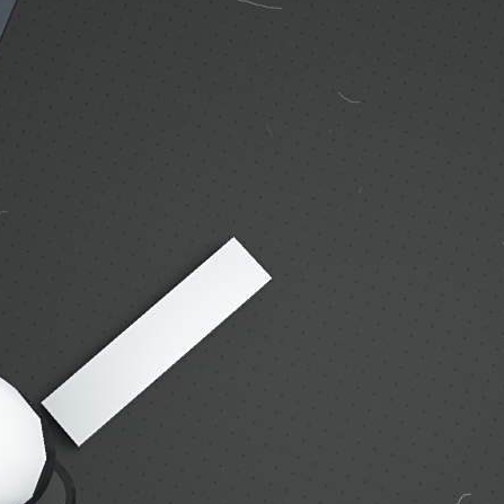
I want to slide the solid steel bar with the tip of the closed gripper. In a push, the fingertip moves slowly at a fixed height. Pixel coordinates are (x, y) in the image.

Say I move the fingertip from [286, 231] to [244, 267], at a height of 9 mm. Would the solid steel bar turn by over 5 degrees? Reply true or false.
false
